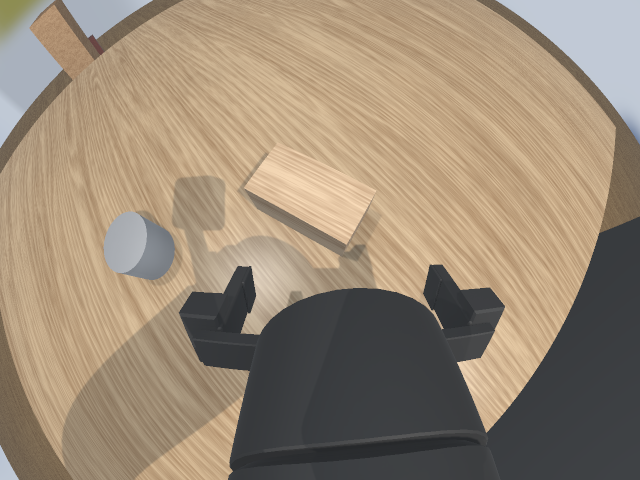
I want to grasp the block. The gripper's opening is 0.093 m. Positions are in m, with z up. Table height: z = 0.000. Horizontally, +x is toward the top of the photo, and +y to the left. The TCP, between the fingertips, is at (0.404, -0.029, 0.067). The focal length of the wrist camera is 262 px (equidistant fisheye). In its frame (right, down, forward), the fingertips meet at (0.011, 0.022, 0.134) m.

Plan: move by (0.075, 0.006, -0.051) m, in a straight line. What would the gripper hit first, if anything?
The block

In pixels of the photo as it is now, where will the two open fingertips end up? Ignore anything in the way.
(268, 191) and (385, 191)

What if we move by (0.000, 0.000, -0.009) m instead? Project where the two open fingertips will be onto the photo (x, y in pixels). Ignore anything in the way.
(259, 282) and (420, 281)

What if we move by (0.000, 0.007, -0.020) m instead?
(251, 283) and (403, 283)

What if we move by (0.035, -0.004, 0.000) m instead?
(264, 217) and (427, 217)

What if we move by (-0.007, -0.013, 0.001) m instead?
(277, 295) and (448, 290)

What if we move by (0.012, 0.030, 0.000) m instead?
(204, 257) and (372, 257)

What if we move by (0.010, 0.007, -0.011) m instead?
(248, 265) and (407, 265)

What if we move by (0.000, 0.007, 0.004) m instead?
(239, 280) and (416, 279)

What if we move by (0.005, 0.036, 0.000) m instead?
(195, 269) and (362, 271)
